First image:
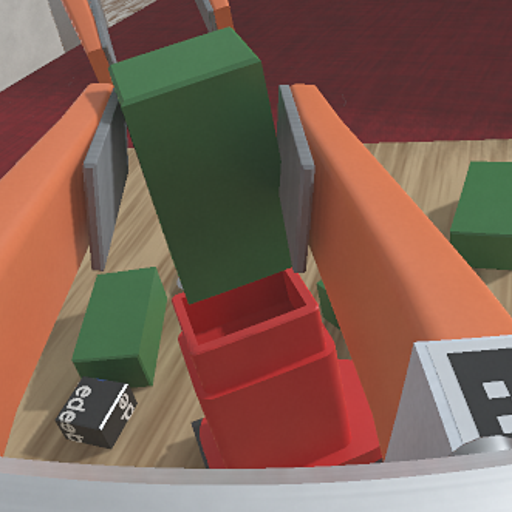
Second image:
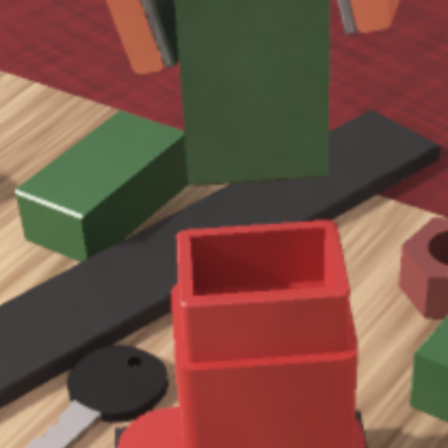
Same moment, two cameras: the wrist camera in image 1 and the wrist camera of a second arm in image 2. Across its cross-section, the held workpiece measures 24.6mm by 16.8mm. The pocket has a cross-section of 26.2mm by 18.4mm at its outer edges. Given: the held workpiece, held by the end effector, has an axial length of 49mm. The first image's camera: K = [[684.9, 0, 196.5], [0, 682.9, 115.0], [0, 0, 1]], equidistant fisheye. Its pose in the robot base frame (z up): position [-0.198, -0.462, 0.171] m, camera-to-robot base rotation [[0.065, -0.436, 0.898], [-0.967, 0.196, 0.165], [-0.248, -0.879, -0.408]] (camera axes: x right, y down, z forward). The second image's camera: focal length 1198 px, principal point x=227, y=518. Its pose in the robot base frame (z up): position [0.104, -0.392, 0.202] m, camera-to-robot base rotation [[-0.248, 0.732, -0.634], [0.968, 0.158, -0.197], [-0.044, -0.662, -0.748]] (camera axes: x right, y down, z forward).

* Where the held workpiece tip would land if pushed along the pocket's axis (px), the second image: x=257, y=240

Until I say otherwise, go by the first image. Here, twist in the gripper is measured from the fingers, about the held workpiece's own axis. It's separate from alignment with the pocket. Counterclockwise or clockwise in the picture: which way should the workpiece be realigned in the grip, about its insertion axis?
clockwise

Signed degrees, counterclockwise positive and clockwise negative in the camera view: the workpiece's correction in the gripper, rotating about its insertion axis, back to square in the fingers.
-16°

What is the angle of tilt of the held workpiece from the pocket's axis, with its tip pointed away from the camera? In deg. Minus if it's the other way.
6

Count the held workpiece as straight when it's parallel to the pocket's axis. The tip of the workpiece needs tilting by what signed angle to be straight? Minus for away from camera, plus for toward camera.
+6°
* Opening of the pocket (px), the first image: x=241, y=302
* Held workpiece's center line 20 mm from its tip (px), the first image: x=214, y=190
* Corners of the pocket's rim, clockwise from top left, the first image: x=181, y=298, x=280, y=262, x=306, y=305, x=198, y=345
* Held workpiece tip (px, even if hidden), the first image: x=234, y=262
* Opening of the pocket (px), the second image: x=261, y=260
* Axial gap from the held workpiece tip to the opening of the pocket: 16.9 mm
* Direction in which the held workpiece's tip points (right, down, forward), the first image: [0.22, 0.84, 0.50]

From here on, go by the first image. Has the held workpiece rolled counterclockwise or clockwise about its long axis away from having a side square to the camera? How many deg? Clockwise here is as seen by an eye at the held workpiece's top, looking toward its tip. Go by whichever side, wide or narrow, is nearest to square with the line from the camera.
7° counterclockwise
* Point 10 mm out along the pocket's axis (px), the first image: x=232, y=270
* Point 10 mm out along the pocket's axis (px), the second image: x=259, y=214
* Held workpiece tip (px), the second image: x=255, y=162
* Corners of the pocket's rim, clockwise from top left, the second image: x=189, y=236, x=325, y=226, x=336, y=286, x=193, y=296

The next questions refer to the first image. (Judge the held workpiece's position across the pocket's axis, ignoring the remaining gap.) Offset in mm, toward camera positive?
6.3 mm

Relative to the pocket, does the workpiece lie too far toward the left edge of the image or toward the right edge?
It lies too far toward the right edge.
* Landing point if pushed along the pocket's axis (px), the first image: x=250, y=317
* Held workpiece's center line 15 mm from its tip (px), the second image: x=252, y=79
